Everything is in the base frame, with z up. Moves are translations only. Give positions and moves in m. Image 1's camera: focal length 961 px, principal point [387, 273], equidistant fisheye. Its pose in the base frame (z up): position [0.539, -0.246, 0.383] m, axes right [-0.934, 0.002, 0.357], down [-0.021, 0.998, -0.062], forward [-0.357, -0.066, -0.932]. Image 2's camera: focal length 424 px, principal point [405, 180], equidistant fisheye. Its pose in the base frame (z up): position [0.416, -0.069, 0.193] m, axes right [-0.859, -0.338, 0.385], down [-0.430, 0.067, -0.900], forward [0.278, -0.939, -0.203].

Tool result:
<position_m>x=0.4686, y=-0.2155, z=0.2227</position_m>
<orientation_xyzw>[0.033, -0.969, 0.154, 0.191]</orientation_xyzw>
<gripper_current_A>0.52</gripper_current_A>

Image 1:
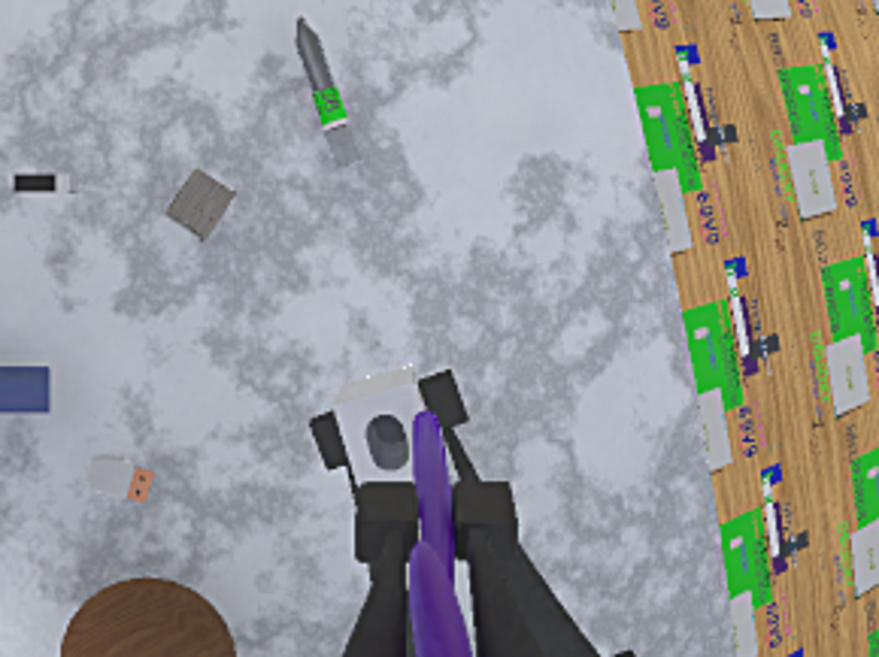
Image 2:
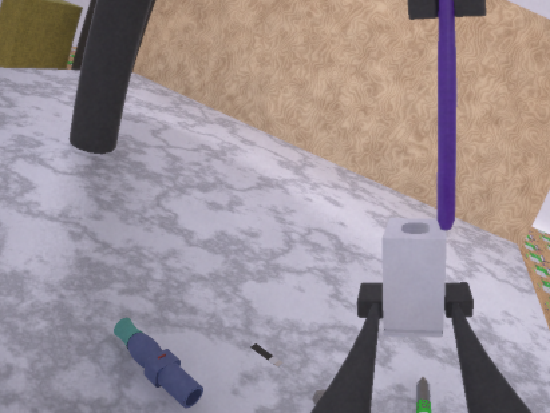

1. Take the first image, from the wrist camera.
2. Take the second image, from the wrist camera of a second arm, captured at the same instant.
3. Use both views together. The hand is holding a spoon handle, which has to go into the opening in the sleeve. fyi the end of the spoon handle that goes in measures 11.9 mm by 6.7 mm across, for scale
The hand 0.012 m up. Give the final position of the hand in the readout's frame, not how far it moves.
x=0.4686, y=-0.2155, z=0.2347

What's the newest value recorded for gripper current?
0.52 A
